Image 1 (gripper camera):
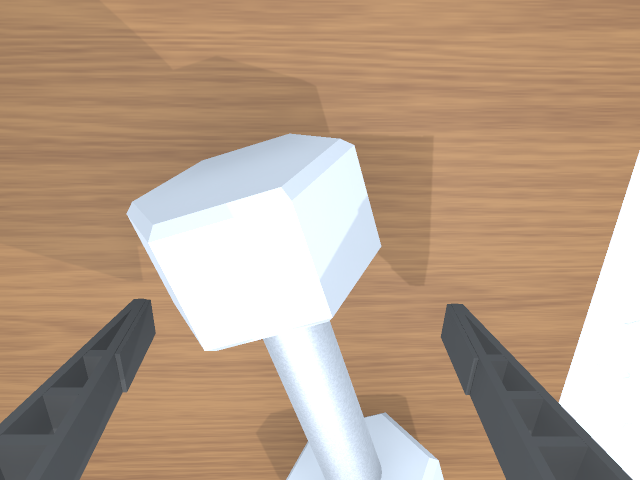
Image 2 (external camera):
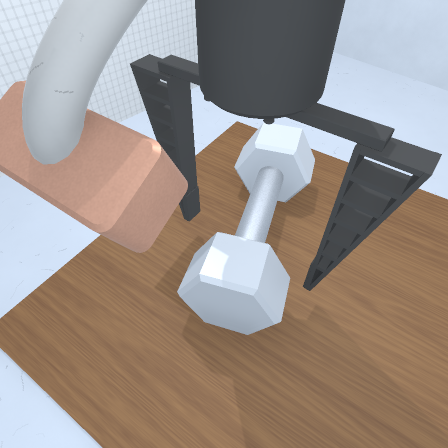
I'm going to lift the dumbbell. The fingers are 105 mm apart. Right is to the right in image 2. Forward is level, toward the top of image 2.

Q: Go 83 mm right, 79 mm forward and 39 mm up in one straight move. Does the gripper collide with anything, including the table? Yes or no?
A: Yes
